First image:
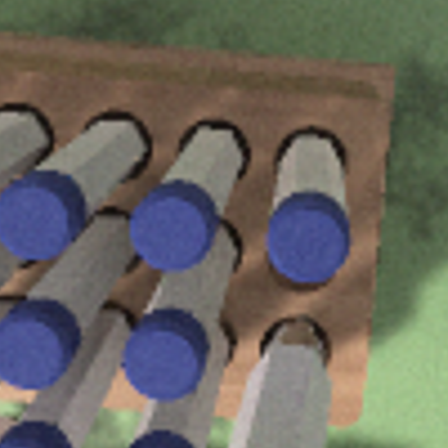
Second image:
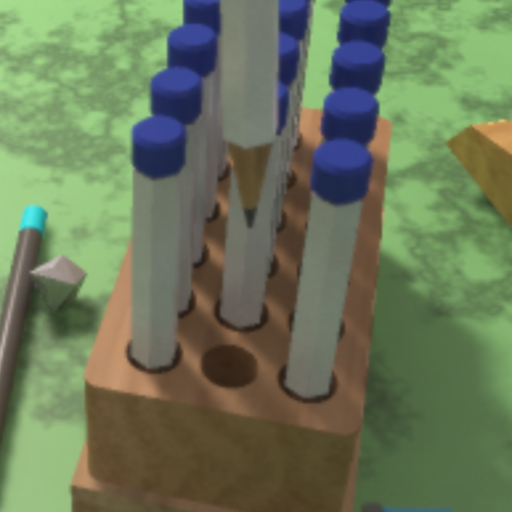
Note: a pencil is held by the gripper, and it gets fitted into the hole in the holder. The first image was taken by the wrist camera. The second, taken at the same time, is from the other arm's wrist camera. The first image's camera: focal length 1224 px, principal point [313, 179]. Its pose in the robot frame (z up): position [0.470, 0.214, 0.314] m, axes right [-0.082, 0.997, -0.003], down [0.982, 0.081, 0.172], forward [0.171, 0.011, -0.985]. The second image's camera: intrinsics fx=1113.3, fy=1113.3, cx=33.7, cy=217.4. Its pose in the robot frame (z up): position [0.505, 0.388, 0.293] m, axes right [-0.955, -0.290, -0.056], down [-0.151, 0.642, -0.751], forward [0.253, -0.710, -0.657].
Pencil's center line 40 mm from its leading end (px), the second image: [250, 52]
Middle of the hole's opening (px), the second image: [229, 366]
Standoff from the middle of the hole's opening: 43.8 mm
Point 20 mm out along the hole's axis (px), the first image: [302, 286]
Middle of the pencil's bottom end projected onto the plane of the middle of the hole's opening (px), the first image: [306, 249]

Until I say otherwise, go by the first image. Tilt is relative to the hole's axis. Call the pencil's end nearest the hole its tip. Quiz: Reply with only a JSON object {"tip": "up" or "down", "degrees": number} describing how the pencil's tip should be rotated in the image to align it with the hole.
{"tip": "down", "degrees": 4}

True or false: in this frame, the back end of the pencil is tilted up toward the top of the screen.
False
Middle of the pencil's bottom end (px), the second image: [249, 226]
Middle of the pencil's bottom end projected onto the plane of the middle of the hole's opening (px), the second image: [236, 369]

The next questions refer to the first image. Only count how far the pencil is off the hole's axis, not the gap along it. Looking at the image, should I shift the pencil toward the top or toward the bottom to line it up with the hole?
Shift it toward the bottom of the image.

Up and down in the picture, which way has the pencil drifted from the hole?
Up

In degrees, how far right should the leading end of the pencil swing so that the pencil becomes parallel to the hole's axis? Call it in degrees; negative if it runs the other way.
-4
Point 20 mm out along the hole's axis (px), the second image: [234, 305]
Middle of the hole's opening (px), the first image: [303, 257]
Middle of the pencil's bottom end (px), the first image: [304, 317]
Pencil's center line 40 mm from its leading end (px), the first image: [278, 438]
